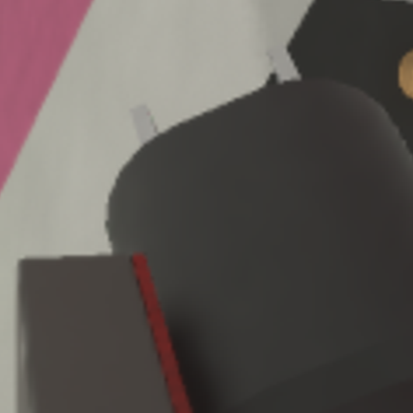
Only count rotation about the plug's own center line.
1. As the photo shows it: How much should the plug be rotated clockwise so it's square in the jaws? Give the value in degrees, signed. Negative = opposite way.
23.7
